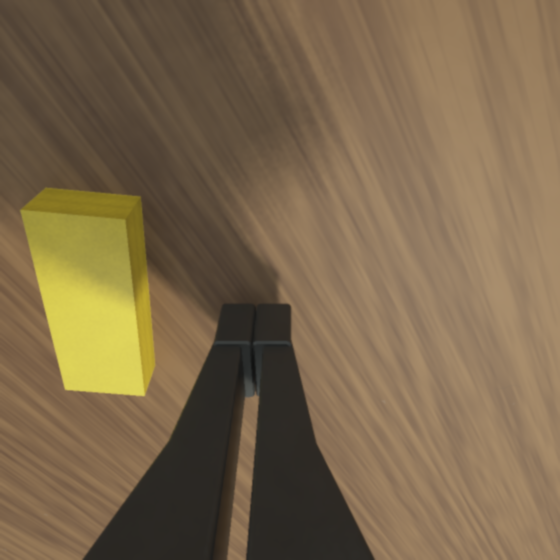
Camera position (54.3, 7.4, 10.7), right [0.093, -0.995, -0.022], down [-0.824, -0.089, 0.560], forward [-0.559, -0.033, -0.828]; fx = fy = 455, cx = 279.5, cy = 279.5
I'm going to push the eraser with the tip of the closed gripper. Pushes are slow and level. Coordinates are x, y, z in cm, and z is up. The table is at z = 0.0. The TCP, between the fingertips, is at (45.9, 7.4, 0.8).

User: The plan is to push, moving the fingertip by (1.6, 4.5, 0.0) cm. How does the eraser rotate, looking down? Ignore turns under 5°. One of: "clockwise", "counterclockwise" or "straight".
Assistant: counterclockwise

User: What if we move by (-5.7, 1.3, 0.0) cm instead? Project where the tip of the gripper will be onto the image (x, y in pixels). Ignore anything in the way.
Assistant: (210, 450)
